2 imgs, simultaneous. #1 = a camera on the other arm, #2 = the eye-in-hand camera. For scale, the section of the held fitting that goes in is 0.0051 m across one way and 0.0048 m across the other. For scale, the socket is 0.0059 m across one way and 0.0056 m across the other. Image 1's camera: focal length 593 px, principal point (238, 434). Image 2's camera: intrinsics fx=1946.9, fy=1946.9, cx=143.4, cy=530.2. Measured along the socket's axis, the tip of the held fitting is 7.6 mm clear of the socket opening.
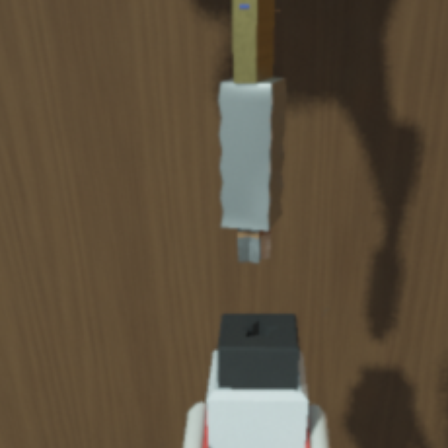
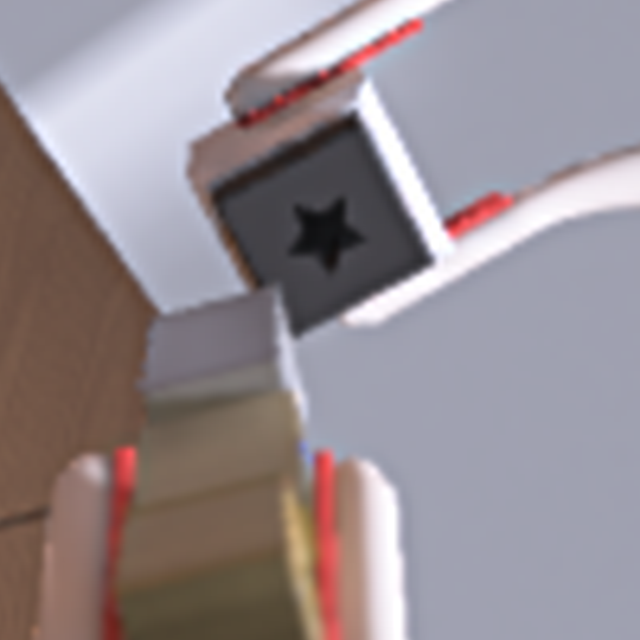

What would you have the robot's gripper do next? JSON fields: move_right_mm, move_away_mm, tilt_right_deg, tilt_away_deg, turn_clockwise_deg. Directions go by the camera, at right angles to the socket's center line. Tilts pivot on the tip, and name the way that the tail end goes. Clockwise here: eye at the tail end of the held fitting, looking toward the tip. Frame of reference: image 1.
{"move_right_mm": 1.1, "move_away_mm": -8.4, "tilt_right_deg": 0, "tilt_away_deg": 0, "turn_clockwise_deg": -14}
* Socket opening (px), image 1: (258, 329)
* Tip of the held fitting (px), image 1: (252, 258)
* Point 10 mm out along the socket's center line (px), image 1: (259, 261)
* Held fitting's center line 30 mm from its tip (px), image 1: (254, 11)
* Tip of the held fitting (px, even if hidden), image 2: (226, 331)
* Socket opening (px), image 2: (324, 235)
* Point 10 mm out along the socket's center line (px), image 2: (331, 265)
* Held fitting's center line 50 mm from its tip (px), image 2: (220, 613)
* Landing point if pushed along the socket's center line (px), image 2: (226, 305)
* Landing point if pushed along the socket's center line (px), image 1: (251, 305)
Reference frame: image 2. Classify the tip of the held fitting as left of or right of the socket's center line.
Left
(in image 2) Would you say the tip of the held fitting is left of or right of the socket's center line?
Left
